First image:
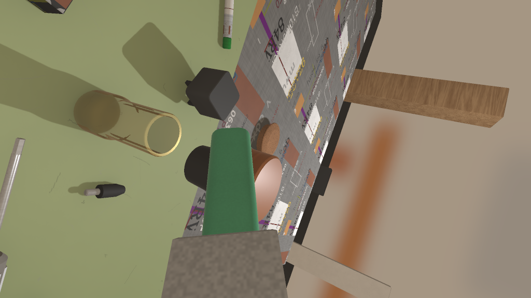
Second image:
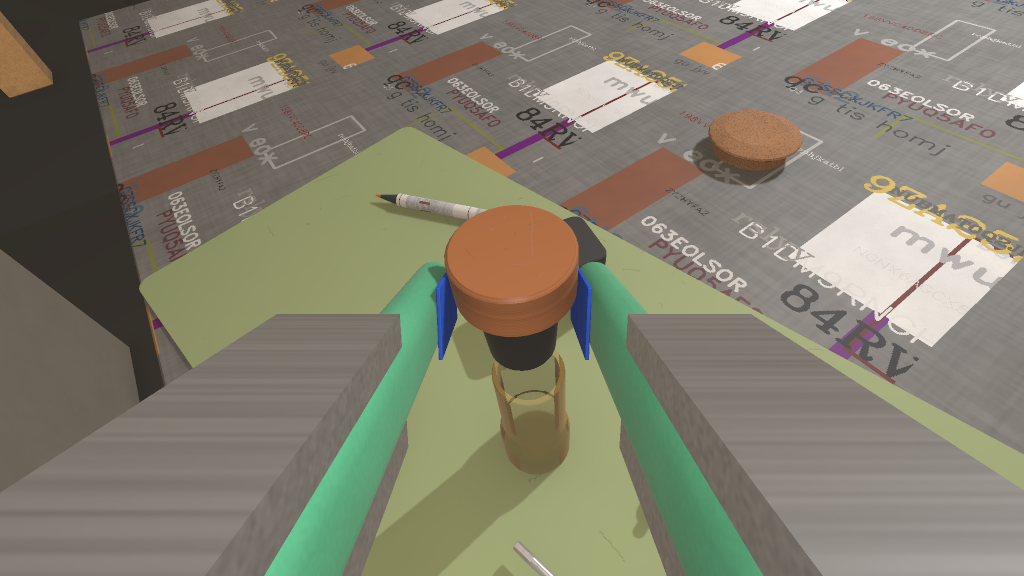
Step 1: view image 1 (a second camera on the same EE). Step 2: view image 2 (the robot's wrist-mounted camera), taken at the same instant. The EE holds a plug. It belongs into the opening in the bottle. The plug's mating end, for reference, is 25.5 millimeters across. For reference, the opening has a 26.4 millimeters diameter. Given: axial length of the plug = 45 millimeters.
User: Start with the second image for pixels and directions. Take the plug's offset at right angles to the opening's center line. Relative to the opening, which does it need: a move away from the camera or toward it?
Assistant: away
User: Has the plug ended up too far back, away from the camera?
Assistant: No
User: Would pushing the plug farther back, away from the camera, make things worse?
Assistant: No
